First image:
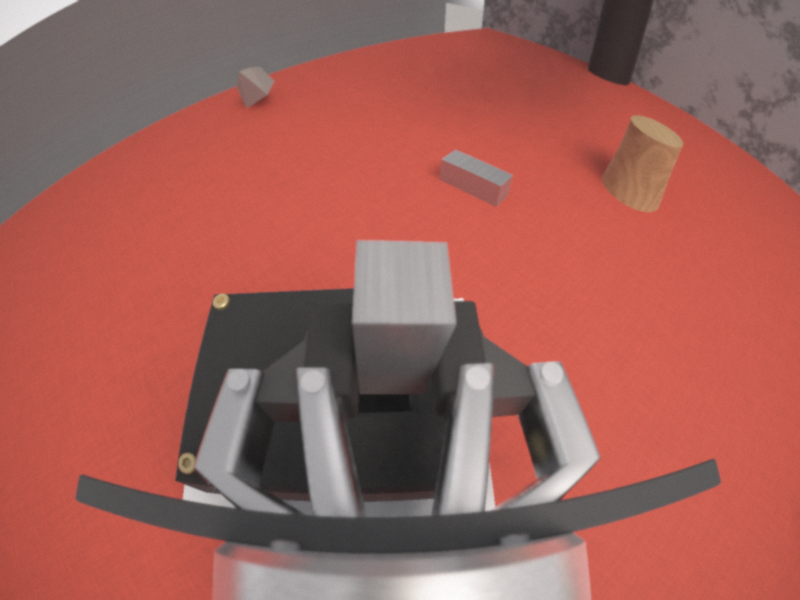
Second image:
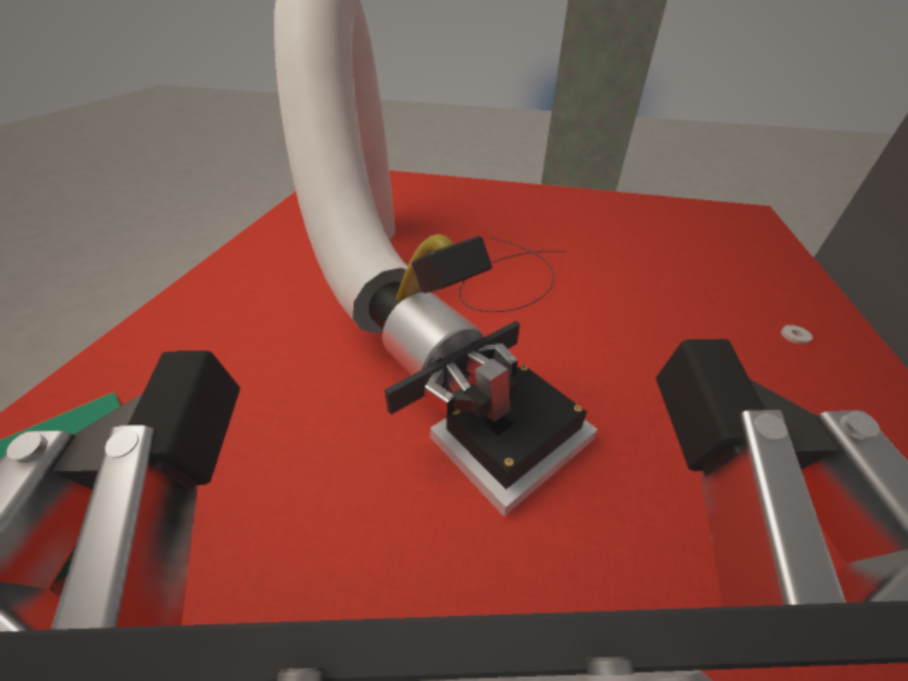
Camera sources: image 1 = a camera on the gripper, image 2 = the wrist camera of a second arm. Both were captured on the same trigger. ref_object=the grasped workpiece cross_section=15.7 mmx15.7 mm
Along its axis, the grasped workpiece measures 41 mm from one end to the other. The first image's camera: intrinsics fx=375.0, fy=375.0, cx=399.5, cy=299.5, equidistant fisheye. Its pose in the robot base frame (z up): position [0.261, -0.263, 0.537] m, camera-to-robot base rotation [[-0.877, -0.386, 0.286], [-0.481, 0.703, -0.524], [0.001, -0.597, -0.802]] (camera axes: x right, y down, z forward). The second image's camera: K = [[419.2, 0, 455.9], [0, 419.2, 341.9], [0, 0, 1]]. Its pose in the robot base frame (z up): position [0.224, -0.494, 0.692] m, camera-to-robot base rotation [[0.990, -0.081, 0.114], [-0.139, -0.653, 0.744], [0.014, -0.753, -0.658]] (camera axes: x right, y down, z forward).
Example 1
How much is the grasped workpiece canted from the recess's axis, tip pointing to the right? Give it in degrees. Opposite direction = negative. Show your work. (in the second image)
Tip at (495,410)
30 mm back along its center line: (492,380)
If it were straight, that would be at (498,382)
The difference has a component of 6.1 px to the left
At about 1.45 px/mm, that's 6.1 / 1.45 = 4.2 mm
Its upper end leans asin(4.2 / 30) = 8° that way, so its tip points to the right
Final answer: +8
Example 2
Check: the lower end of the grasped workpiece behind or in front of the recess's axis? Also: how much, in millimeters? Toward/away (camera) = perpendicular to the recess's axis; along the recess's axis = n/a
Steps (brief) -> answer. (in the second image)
The second image: tip at (495,410), recess at (497,421)
The first image: tip at (390,364), recess at (381,382)
Let g be the gap along the axis, d the offset away from the second image's camera, and s the offset to the right in the second image
s ≈ -3.0 mm
In the second image it looks 7.4 mm out along the axis: 0.62 g + 0.78 d + 0.01 s = 7.4
In the first image it looks 4.2 mm out along the axis: 0.41 g - 0.55 d + 0.73 s = 4.2
Solving: g = 13.7 mm, d = -1.4 mm
Final answer: 1.4 mm in front
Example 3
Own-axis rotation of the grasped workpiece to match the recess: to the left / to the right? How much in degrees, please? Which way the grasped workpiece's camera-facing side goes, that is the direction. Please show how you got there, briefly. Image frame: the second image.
Across its tip, its midline runs from (487,416) to (502,405)
Matched to the recess, that would run from (487,416) to (502,404)
So it's rolled about 1° to the left
Final answer: 1° right
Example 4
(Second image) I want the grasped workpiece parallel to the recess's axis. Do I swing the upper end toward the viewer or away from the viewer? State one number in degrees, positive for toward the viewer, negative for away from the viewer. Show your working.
If it were straight, the grasped workpiece would be seen about 40° from end-on
It's seen about 43° from end-on
Its upper end leans 43 - 40 = 3° away from the viewer, so its tip points toward the viewer
Final answer: +3
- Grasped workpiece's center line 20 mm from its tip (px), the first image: (395,333)
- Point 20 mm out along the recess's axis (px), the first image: (377,349)
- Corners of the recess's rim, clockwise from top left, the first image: (351,356), (409,354), (413,409), (351,411)
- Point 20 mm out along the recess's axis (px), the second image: (500,403)
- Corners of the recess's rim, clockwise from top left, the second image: (481,419), (498,408), (514,422), (497,434)
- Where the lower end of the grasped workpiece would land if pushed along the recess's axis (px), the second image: (493,422)
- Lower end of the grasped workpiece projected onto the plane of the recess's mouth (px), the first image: (391,385)
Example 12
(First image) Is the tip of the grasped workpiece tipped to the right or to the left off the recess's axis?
Left
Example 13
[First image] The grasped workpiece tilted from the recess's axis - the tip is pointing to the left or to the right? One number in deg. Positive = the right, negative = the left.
-3
